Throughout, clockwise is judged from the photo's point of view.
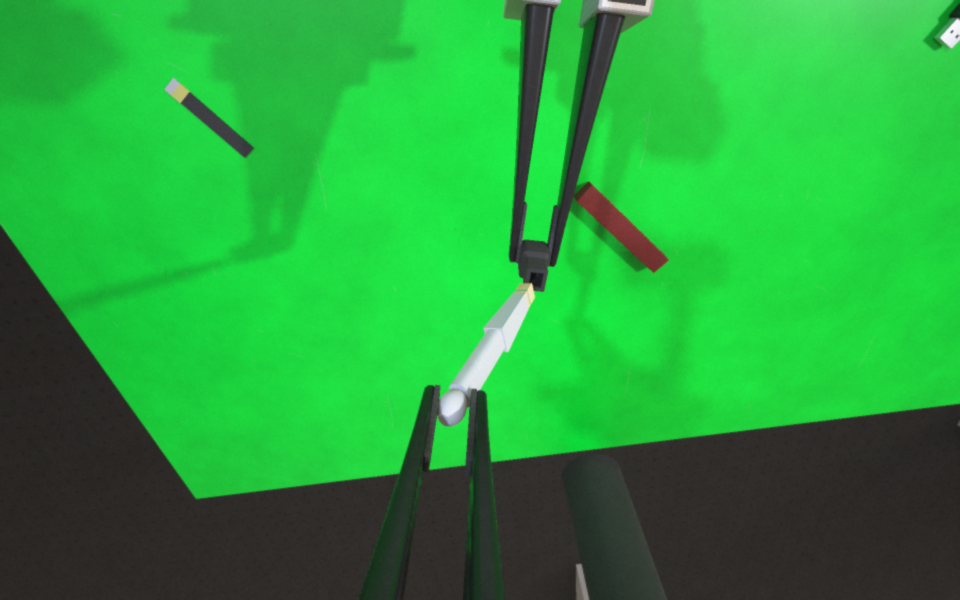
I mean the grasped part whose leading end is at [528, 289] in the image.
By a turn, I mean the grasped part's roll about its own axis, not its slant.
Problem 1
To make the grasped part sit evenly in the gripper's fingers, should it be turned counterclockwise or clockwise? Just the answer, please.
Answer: Clockwise
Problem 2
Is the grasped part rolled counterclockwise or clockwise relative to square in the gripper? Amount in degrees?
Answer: Counterclockwise, 21°
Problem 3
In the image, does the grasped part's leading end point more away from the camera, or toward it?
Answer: Away
